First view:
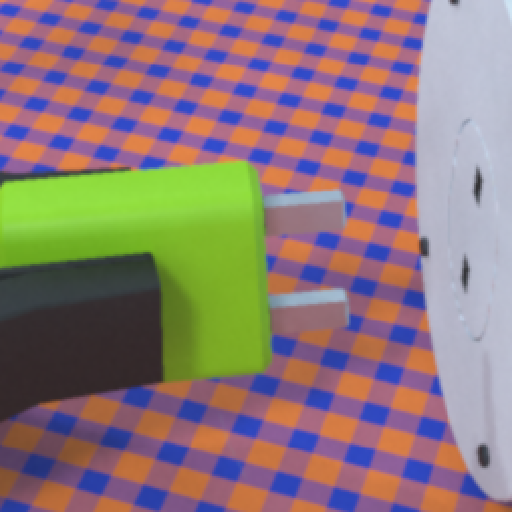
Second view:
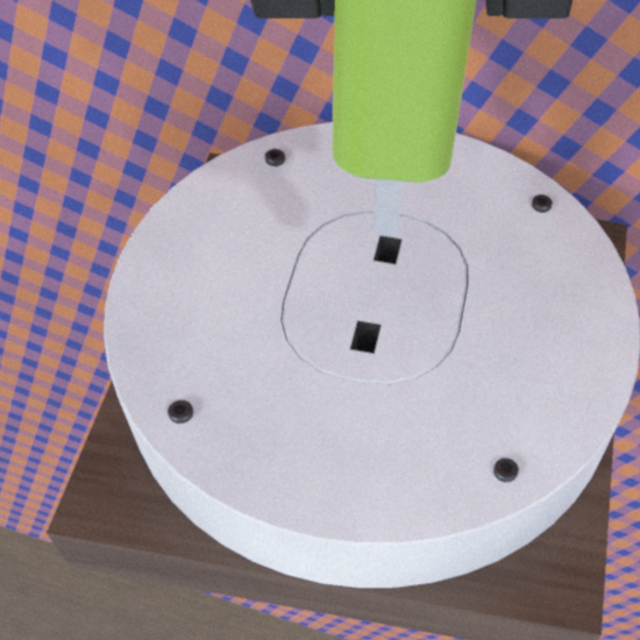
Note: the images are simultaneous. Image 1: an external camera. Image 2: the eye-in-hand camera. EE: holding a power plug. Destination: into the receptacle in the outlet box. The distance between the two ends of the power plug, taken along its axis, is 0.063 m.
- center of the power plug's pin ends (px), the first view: (346, 259)
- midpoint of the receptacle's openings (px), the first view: (471, 230)
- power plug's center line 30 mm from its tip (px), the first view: (186, 274)
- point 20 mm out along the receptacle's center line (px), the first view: (366, 236)
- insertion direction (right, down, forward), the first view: [0.99, -0.04, 0.12]
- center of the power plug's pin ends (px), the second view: (386, 180)
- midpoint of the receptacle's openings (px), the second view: (377, 291)
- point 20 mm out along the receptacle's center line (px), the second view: (379, 217)
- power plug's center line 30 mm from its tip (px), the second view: (400, 17)
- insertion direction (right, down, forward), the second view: [-0.07, 0.52, 0.85]
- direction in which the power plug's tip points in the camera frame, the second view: [-0.10, 0.57, 0.81]
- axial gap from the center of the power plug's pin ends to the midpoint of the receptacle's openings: 23.4 mm
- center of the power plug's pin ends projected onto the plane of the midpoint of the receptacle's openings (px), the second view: (382, 270)
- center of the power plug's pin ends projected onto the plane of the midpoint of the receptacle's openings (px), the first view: (468, 252)
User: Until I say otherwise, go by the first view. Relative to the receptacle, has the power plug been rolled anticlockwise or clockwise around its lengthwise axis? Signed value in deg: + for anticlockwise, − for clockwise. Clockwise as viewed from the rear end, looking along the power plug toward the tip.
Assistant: 9
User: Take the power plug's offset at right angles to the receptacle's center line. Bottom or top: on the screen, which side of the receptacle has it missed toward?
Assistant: bottom
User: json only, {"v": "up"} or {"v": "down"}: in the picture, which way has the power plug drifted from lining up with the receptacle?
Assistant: {"v": "down"}
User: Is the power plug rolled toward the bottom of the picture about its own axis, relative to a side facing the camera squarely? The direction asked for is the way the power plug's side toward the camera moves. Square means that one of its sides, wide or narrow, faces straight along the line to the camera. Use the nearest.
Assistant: yes
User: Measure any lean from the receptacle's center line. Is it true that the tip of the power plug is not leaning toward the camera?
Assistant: No
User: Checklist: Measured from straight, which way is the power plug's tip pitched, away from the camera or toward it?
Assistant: The tip is pitched 4° toward the camera.
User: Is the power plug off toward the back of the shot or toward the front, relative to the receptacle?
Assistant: Toward the back
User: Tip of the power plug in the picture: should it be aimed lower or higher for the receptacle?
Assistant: lower
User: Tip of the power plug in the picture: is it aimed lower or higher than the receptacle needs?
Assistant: higher
